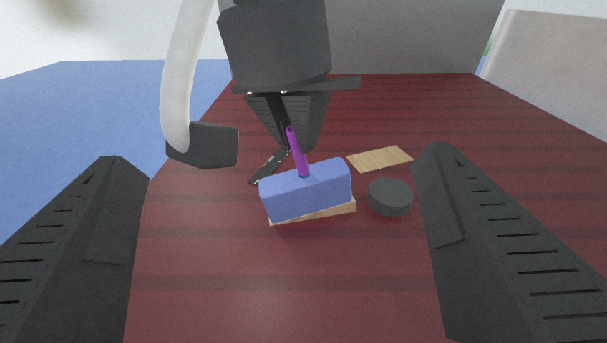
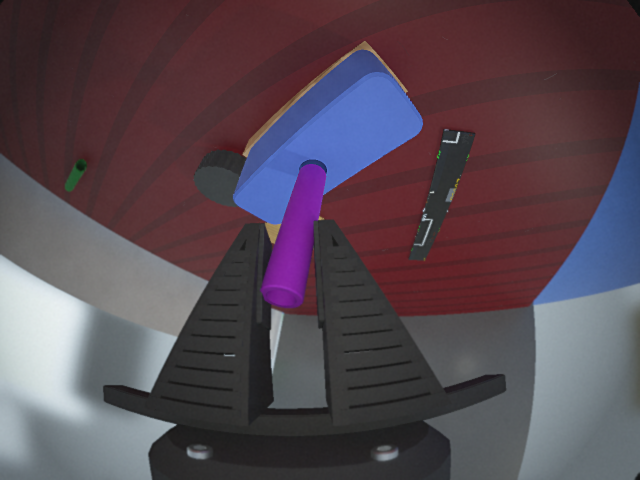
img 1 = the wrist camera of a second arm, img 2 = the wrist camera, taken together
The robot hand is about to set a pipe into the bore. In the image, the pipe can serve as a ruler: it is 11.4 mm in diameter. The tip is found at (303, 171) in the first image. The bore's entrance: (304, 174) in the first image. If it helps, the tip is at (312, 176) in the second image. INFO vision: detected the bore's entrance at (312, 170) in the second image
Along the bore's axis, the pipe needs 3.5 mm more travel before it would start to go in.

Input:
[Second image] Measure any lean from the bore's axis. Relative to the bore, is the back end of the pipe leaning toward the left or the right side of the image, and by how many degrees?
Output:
Toward the left side, 6 degrees
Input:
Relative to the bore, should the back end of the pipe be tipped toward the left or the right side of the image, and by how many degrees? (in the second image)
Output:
Toward the right side, 6 degrees
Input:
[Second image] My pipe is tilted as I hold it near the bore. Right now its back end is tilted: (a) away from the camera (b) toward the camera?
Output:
b
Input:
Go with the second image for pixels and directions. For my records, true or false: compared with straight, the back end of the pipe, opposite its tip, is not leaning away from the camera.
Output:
True
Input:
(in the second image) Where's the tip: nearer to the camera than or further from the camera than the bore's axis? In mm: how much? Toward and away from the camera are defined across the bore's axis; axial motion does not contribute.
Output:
Further, 0.1 mm
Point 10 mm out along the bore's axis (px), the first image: (302, 166)
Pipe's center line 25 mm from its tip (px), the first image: (299, 154)
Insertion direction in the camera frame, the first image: [0.18, 0.76, 0.63]
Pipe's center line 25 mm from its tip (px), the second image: (301, 216)
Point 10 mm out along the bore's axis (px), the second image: (311, 186)
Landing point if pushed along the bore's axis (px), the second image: (312, 170)
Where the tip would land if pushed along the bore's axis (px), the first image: (304, 174)
